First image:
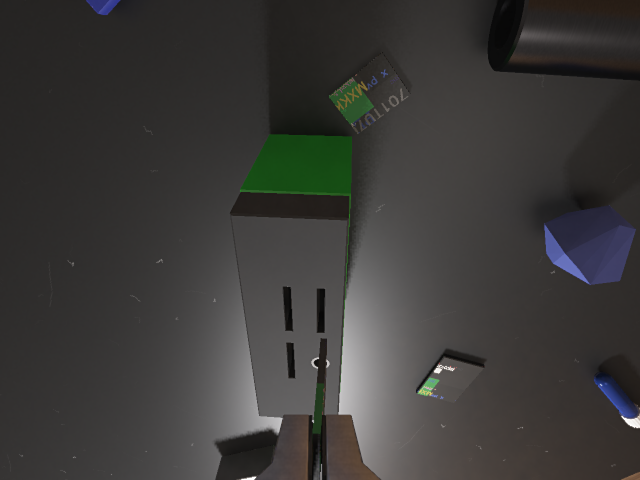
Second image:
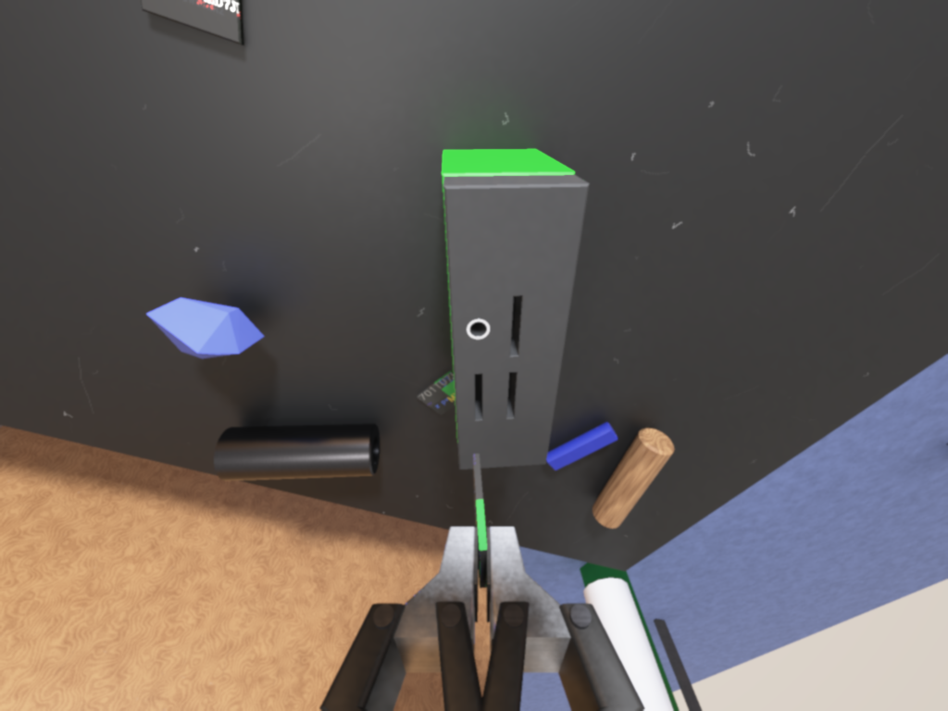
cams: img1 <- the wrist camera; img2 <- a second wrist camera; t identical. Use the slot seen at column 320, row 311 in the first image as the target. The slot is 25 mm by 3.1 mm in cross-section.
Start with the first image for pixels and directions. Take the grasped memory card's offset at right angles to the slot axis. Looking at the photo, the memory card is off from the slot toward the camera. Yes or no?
Yes
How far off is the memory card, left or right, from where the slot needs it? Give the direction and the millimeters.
2.7 mm right
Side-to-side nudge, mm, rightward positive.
-2.7 mm
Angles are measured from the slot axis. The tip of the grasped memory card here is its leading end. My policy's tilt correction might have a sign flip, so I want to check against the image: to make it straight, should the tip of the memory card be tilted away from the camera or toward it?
The tip should be tilted toward the camera.
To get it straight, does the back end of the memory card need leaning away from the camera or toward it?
Away from the camera
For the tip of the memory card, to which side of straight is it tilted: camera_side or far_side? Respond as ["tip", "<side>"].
["tip", "far_side"]
